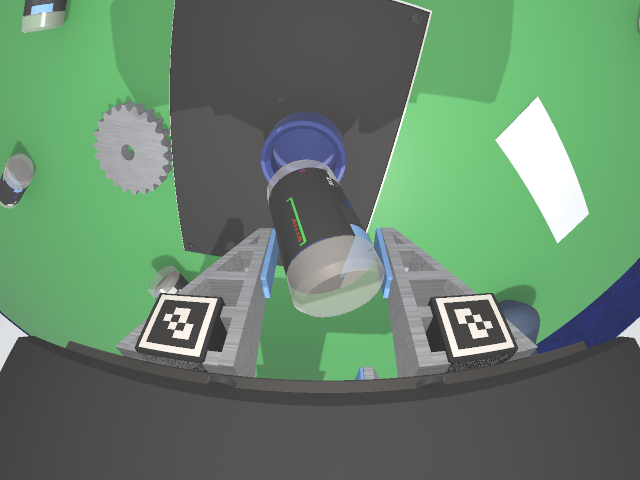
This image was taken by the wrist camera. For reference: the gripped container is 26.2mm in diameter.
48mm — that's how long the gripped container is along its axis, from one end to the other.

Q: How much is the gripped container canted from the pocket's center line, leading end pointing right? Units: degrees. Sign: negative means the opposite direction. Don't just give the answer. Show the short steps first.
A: Leading end at (300, 186)
30 mm back along its center line: (323, 245)
If it were straight, that would be at (293, 235)
The difference has a component of 32.3 px right
At about 3.41 px/mm, that's 32.3 / 3.41 = 9.5 mm
Its back end leans asin(9.5 / 30) = 18° that way, so its leading end points left
Final answer: -18
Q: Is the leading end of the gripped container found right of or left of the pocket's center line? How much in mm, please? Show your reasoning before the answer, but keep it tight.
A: Leading end at (300, 186), pocket at (302, 162)
Gap along the axis ≈ 13.2 mm
Pushed straight in, it lands at (303, 172)
Its miss has a component of 1.8 px right
Scale that way ≈ 2.43 px/mm
Offset = 1.8 / 2.43 = 0.7 mm
Final answer: right, 0.7 mm
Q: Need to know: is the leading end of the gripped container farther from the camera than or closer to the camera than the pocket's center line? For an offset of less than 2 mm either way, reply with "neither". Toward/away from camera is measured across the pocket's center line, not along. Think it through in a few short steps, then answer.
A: Leading end at (300, 186), pocket at (302, 162)
Gap along the axis ≈ 13.2 mm
Pushed straight in, it lands at (303, 172)
Its miss has a component of 9.4 px farther from the camera
Scale that way ≈ 2.2 px/mm
Offset = 9.4 / 2.2 = 4.3 mm
Final answer: farther
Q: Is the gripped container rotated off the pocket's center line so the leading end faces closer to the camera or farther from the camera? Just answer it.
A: closer
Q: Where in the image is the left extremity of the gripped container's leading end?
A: (271, 187)
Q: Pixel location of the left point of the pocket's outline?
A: (269, 157)
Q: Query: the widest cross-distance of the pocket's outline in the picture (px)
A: 67 px
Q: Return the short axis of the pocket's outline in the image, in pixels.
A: 61 px
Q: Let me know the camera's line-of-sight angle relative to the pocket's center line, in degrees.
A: 23 deg
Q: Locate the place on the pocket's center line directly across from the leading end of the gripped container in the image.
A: (300, 176)
